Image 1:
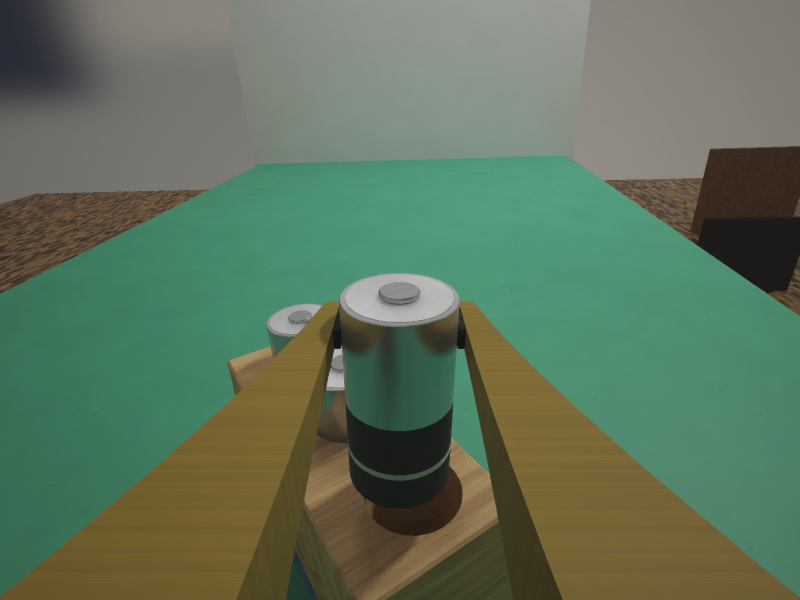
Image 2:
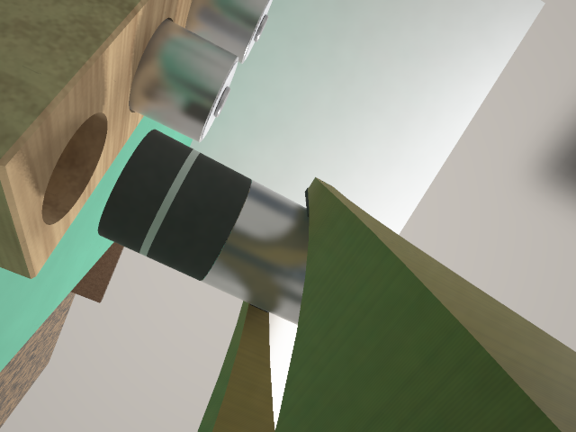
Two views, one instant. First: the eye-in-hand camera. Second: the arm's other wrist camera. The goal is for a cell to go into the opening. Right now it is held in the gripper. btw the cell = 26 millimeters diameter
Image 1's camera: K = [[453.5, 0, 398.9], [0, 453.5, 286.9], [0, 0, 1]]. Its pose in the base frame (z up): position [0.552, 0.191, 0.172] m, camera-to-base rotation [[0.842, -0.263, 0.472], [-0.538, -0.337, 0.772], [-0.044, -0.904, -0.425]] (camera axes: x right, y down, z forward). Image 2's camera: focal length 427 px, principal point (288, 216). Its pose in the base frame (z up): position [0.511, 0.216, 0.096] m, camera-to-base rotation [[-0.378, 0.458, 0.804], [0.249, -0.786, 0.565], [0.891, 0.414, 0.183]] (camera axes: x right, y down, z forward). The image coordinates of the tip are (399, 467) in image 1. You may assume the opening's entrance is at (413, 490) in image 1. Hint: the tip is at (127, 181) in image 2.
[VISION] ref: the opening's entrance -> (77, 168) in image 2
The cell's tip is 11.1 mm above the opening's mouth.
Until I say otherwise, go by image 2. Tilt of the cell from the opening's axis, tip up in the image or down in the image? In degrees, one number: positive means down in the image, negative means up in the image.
-2
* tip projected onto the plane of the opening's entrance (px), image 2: (77, 158)
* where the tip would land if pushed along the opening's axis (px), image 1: (401, 497)
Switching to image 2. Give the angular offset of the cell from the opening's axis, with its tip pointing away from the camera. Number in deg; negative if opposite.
-2
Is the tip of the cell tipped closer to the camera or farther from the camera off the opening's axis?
closer
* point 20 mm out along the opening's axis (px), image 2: (162, 206)
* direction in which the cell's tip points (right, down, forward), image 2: [-0.87, -0.45, -0.21]
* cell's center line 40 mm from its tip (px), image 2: (286, 258)
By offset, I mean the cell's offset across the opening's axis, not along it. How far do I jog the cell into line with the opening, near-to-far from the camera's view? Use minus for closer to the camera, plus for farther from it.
+3.4 mm
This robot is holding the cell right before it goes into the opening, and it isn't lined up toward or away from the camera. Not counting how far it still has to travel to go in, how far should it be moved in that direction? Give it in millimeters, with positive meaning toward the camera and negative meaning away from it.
-3.4 mm
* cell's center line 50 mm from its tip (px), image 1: (399, 295)
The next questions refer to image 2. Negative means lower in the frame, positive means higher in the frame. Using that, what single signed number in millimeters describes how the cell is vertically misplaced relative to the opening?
+2.0 mm
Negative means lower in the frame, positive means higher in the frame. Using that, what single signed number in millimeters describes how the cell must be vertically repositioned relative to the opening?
-2.0 mm
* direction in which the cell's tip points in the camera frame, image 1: [0.00, 0.91, 0.42]
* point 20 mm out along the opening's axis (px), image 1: (410, 435)
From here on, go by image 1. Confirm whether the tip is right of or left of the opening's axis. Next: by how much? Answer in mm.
left, 3.4 mm
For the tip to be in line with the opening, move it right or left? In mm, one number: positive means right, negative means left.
3.4
